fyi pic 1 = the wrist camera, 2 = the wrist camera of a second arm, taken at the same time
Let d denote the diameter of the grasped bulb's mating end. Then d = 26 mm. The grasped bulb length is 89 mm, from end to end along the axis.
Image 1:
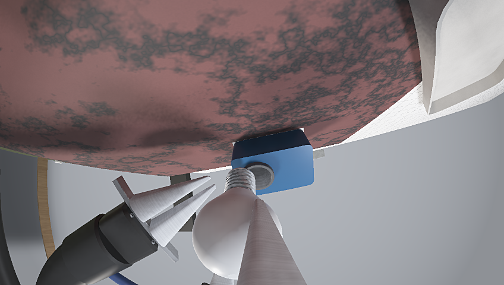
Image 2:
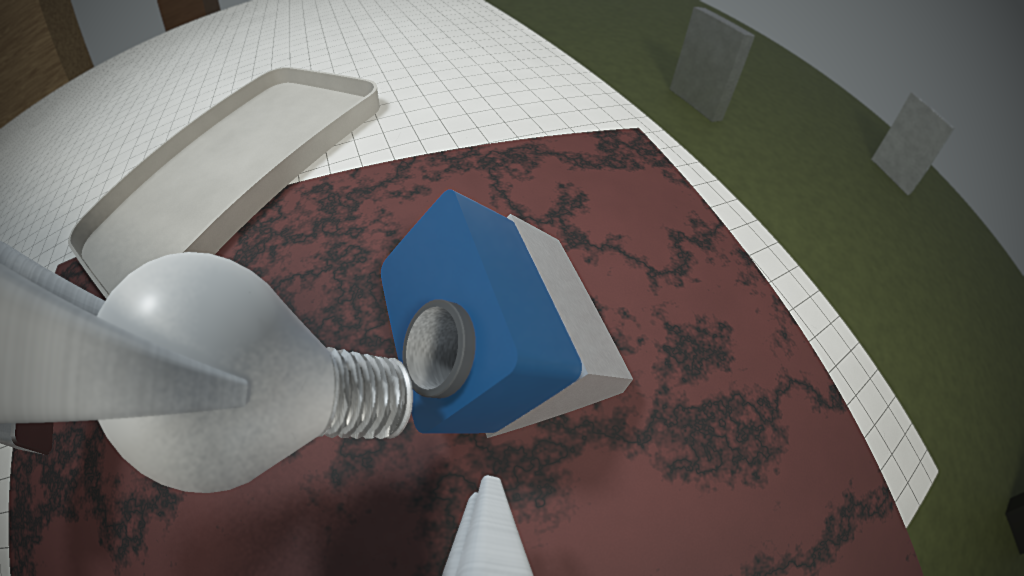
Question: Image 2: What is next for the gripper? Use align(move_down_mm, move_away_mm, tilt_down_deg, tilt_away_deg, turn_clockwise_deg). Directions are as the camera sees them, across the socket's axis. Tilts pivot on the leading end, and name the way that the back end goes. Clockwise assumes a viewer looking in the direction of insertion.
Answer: align(-17.8, -3.3, 0, 0, 0)
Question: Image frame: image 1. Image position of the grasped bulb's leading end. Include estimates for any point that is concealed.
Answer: x=240, y=178
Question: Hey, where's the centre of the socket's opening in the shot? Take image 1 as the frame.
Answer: x=257, y=178
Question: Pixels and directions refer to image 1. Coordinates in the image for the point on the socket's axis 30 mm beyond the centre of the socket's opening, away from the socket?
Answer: x=258, y=201
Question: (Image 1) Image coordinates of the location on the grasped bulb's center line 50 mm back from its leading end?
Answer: x=237, y=224
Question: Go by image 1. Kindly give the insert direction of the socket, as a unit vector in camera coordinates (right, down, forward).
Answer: [-0.01, -0.48, 0.88]
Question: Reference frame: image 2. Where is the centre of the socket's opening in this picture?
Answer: x=430, y=347
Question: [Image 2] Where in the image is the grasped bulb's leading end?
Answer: x=391, y=398
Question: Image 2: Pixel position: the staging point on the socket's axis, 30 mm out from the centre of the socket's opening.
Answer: x=348, y=331
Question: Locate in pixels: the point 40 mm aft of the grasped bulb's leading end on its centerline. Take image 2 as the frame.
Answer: x=268, y=384
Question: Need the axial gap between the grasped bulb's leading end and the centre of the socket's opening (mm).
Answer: 10.7 mm
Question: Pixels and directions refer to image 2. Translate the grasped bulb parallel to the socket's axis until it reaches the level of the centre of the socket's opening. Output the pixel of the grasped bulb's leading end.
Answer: x=418, y=400
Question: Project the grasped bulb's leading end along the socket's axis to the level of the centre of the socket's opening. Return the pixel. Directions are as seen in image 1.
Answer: x=241, y=170
